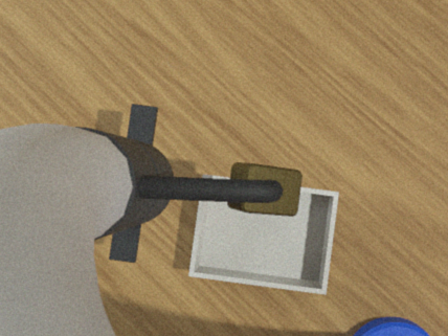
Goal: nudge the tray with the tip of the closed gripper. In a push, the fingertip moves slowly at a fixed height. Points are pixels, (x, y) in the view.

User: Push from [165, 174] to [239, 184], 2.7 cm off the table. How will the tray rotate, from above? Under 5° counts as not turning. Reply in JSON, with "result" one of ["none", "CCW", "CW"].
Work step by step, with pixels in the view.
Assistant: In the view, it goes mostly right.
The center of mass is at [264, 231].
The push's line passes above the center of mass.
Pushing right, above the center of mass, turns it clockwise.
Answer: {"result": "CW"}
